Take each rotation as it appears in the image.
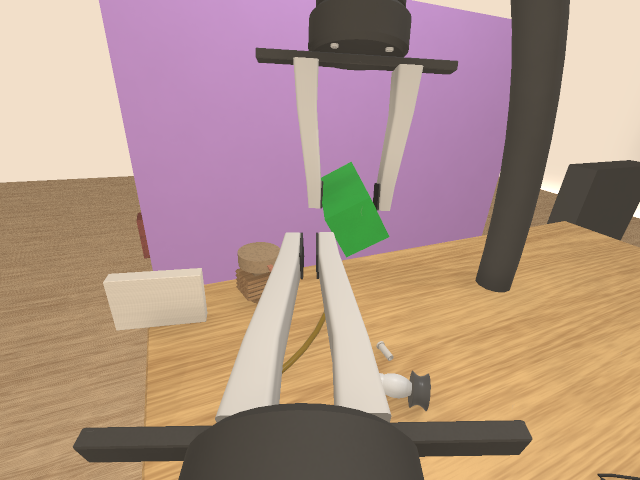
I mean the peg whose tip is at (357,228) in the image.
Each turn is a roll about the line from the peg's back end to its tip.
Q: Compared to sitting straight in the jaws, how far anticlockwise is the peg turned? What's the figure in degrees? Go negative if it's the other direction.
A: +31

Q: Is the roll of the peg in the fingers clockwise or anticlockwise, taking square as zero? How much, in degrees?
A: Anticlockwise, 31 degrees
